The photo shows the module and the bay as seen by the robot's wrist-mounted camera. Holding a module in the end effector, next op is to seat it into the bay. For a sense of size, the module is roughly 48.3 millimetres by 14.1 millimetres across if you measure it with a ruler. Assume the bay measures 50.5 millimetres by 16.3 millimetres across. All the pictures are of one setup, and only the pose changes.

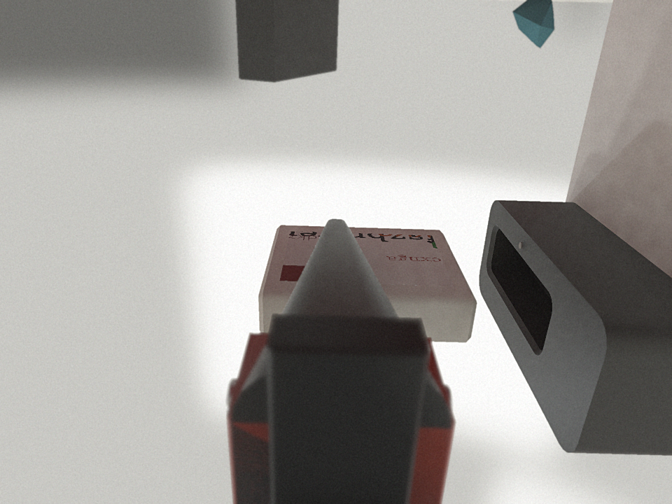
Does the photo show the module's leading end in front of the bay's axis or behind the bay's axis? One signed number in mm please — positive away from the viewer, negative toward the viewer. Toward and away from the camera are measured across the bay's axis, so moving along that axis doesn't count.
0
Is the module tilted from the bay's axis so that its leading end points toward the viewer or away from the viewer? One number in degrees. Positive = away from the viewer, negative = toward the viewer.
0
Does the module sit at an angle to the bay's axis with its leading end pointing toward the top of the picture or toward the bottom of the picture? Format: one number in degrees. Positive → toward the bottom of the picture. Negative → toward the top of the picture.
0
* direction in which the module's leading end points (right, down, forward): [1.00, 0.03, 0.01]

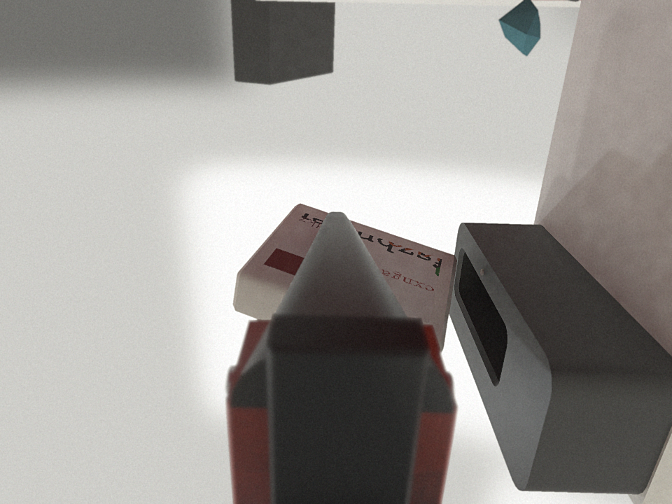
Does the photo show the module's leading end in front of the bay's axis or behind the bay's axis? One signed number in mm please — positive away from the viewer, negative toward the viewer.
-3
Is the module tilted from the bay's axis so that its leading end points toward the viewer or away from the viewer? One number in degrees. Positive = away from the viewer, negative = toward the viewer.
-6
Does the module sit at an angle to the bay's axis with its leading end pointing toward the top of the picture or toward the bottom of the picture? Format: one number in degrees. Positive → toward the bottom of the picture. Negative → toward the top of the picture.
18
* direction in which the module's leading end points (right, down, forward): [0.94, 0.32, -0.13]

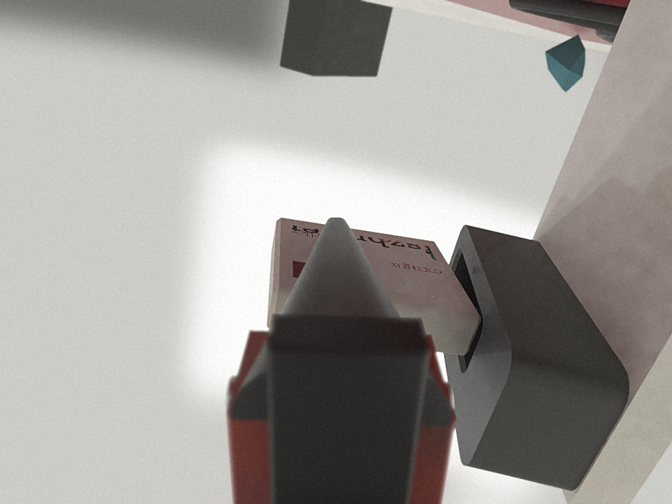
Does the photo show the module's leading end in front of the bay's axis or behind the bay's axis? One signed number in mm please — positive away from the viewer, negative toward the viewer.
-2
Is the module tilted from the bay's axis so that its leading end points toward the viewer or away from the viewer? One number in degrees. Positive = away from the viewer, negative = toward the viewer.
10
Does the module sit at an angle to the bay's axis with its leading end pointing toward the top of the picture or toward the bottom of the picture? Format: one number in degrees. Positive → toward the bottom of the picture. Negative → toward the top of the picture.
-5
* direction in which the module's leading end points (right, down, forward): [0.98, 0.14, 0.16]

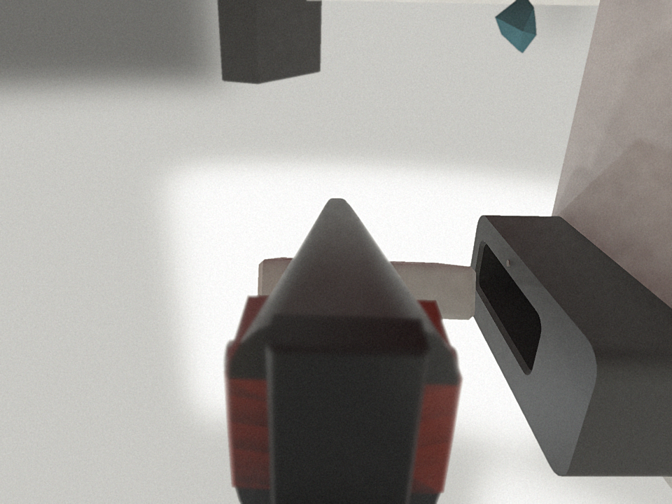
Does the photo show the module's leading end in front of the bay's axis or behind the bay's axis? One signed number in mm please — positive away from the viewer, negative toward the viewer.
1
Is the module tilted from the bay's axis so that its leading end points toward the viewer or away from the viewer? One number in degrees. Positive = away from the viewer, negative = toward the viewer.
-2
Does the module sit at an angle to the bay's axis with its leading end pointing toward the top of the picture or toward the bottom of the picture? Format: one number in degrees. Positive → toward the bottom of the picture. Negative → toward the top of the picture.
1
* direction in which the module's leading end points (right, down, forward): [1.00, 0.04, -0.01]

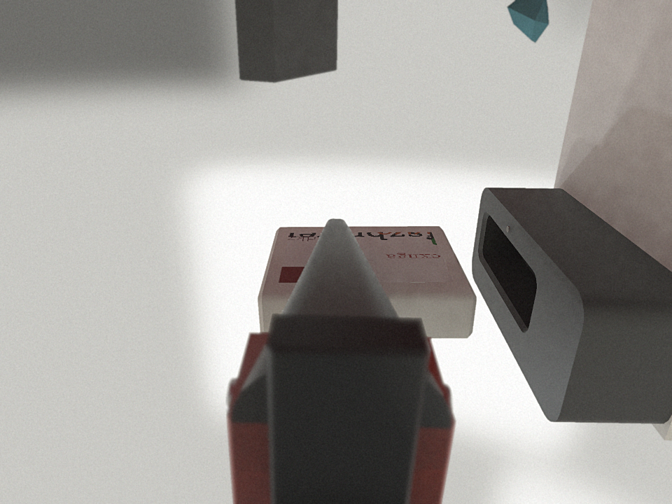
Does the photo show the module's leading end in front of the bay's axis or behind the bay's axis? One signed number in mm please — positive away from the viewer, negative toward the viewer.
-6
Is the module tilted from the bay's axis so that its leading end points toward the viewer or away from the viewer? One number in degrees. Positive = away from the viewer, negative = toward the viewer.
-1
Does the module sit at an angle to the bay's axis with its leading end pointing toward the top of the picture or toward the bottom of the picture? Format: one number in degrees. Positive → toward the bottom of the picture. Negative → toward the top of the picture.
-1
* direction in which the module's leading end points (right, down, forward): [1.00, -0.01, -0.01]

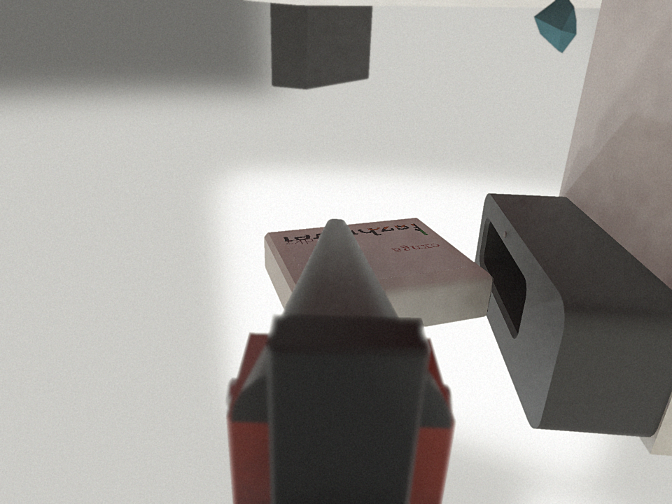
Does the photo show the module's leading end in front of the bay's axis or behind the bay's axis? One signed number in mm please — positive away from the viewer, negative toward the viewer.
5
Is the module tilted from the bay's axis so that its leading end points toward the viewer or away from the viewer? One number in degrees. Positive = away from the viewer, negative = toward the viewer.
20
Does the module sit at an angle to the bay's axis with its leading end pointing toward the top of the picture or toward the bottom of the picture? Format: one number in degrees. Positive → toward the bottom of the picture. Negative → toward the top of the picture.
-10
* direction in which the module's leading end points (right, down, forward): [0.95, -0.11, 0.29]

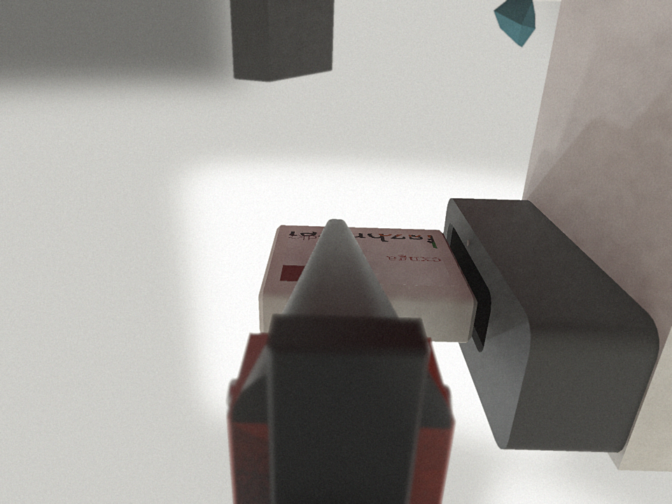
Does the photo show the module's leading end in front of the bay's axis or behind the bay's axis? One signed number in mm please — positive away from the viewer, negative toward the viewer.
0
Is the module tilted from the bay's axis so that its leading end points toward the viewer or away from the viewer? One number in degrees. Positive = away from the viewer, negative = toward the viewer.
0
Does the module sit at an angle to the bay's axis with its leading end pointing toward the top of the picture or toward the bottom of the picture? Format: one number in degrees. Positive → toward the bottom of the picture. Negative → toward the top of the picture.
0
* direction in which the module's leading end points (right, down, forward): [1.00, 0.03, 0.01]
